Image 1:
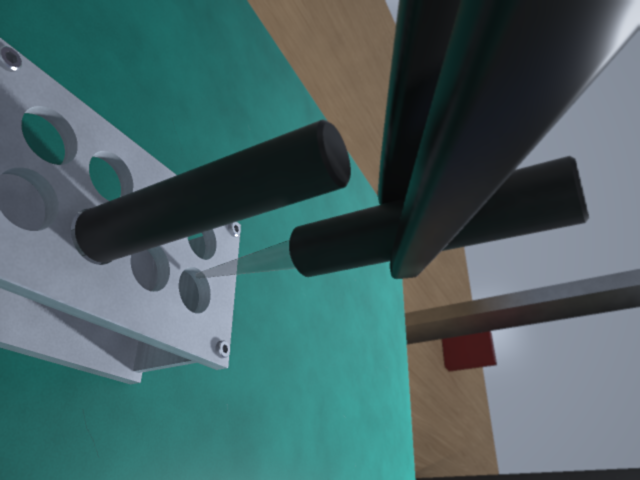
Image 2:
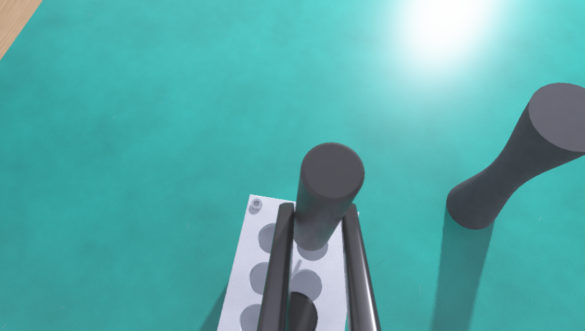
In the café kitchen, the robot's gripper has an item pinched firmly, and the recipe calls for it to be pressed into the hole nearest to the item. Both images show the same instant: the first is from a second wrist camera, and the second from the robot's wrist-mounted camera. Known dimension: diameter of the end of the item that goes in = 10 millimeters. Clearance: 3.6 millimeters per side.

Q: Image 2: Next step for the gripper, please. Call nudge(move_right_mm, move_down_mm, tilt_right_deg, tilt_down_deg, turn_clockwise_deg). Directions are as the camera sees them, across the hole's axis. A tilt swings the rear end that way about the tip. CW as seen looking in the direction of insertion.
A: nudge(4.0, -2.8, -4, -4, 0)
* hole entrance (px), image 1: [195, 290]
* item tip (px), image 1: [197, 275]
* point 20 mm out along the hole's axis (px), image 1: [240, 278]
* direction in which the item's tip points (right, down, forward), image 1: [-0.85, 0.20, 0.49]
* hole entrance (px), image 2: [312, 245]
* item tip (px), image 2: [305, 248]
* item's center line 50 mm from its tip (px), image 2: [311, 230]
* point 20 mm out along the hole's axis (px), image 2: [312, 235]
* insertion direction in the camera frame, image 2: [0.03, 0.42, 0.91]
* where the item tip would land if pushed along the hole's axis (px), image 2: [305, 250]
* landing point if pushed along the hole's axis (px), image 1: [190, 277]
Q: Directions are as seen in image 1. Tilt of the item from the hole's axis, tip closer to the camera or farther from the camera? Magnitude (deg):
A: farther, 5°
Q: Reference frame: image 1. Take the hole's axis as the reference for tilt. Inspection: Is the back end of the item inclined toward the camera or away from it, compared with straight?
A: The back end is inclined 5° toward the camera.
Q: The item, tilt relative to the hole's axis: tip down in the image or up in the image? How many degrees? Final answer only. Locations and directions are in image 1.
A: up, 2°
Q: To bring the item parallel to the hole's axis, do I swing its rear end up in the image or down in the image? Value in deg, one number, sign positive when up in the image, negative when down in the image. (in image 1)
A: 2
